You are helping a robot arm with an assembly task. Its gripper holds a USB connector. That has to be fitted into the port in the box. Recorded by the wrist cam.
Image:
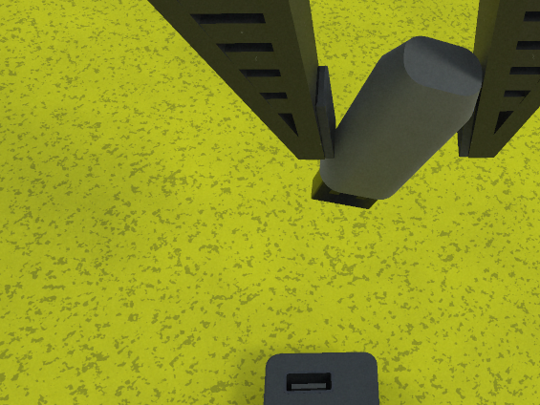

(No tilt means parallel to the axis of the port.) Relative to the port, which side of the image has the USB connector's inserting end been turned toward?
Left
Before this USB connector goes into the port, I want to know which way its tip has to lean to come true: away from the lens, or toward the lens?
Toward the lens
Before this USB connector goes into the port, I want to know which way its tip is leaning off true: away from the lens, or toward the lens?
Away from the lens
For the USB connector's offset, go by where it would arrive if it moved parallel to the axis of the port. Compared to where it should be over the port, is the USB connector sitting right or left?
right
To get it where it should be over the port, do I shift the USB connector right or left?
left
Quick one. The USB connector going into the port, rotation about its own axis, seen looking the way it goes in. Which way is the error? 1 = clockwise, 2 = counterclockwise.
1
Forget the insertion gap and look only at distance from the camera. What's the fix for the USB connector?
Move it toward the camera.
